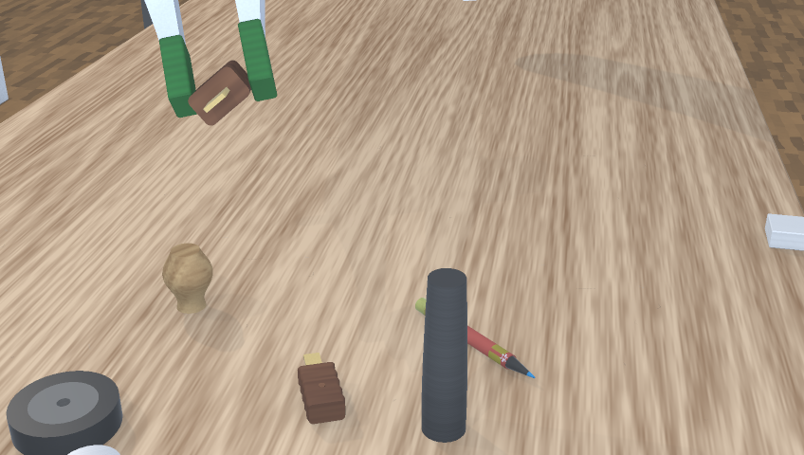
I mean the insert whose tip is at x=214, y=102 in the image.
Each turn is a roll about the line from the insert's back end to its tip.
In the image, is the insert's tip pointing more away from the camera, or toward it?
toward

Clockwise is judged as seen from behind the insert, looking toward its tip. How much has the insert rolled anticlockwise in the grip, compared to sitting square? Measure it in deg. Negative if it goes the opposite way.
-28
